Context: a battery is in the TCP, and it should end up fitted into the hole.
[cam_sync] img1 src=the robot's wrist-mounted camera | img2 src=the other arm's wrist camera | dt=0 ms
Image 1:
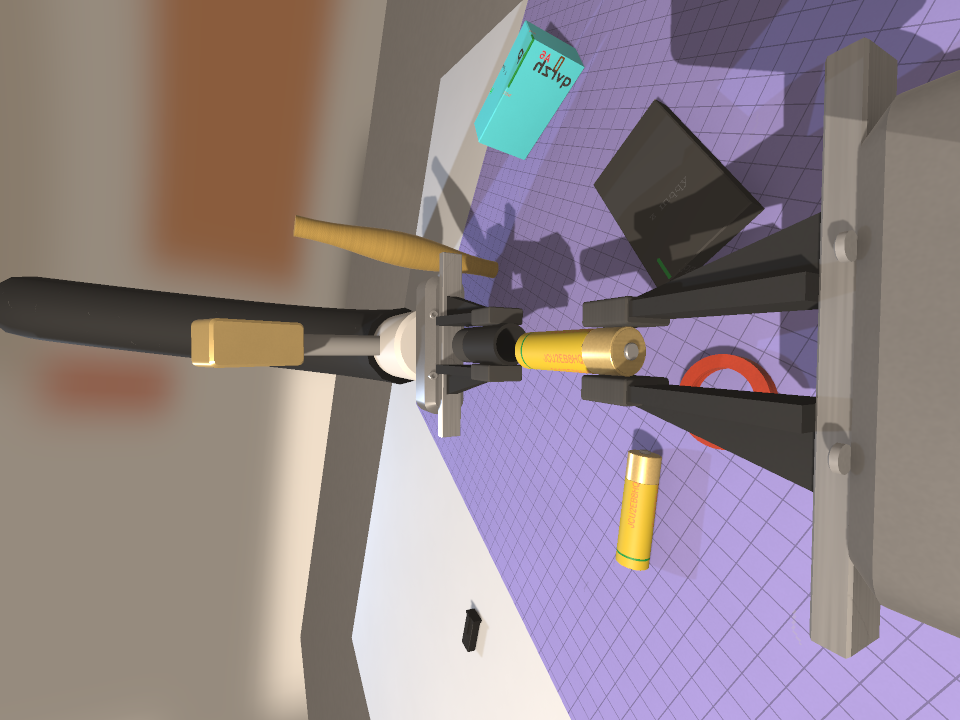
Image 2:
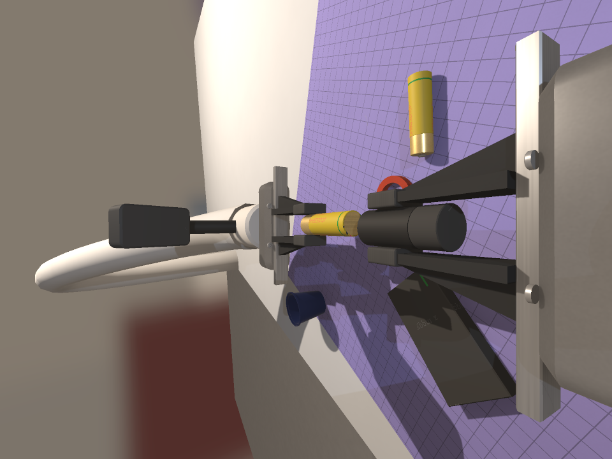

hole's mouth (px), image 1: (511, 344)
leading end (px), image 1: (529, 350)
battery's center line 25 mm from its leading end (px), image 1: (571, 350)
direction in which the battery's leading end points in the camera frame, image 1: [-0.46, -0.02, 0.89]
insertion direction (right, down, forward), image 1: [-0.46, -0.02, 0.89]
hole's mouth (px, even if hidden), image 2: (371, 228)
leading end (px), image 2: (353, 223)
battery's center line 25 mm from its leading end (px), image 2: (328, 224)
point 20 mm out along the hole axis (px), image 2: (346, 228)
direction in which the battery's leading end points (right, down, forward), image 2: [0.47, 0.00, -0.88]
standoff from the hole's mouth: 13.7 mm
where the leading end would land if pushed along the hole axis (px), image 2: (371, 223)
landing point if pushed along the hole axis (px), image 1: (511, 350)
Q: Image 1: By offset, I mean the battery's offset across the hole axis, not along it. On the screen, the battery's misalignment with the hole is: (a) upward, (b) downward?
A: (b) downward
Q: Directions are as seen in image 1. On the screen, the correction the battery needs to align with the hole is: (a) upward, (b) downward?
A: (a) upward
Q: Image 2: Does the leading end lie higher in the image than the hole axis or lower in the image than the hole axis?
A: higher
